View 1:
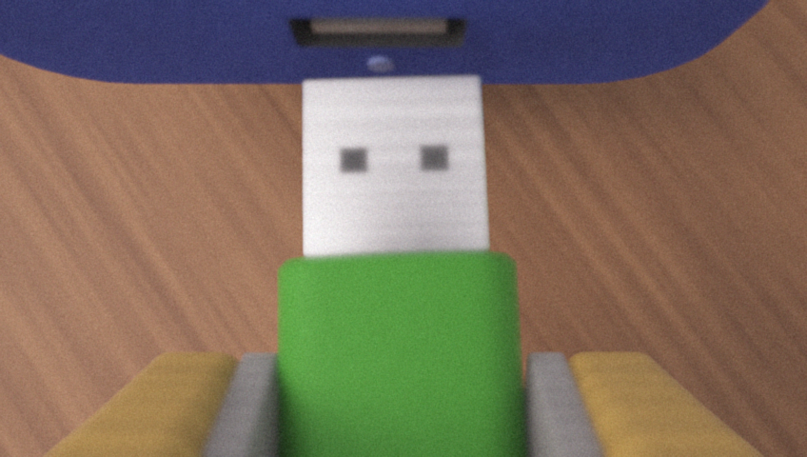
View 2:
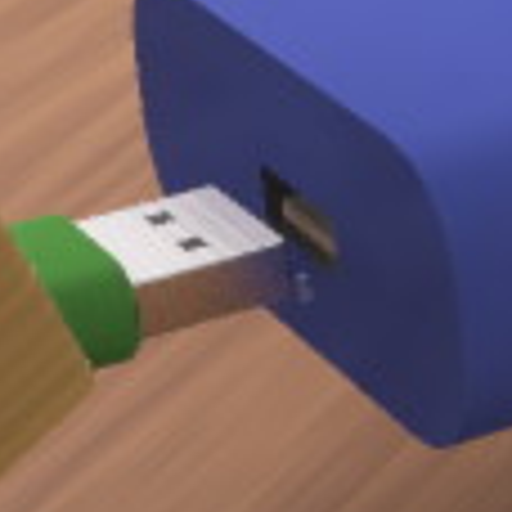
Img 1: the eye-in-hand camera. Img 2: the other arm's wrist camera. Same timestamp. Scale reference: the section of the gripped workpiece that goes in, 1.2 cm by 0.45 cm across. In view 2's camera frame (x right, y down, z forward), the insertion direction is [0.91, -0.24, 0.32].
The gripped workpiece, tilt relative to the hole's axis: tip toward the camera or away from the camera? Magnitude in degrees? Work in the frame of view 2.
away, 2 deg
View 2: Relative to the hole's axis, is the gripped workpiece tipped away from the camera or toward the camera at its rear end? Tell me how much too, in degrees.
toward, 2 deg
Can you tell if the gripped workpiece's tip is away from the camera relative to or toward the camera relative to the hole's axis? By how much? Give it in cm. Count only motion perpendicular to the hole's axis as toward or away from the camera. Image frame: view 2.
toward, 0.09 cm
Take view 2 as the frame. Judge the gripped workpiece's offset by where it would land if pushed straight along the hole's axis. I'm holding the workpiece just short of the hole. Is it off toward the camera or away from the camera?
It's off toward the camera.
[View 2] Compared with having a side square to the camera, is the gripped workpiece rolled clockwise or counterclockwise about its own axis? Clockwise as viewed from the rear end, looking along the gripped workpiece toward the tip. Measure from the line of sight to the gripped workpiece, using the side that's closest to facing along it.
clockwise
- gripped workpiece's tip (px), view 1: (392, 88)
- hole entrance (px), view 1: (378, 33)
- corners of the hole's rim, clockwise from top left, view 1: (285, 17), (469, 17), (462, 47), (297, 47)
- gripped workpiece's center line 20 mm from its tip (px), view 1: (400, 380)
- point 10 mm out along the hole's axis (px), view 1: (377, 171)
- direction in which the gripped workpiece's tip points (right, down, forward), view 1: [-0.03, -0.99, 0.15]
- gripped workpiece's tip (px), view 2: (252, 240)
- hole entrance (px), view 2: (299, 221)
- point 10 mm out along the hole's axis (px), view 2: (169, 257)
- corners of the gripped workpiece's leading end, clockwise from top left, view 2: (213, 183), (287, 239), (293, 298), (219, 241)
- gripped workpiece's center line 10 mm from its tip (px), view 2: (123, 276)
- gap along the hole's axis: 0.41 cm
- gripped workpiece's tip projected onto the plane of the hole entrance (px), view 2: (304, 225)
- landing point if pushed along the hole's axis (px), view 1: (392, 33)
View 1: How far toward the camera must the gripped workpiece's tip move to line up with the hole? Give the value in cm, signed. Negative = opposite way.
-0.01
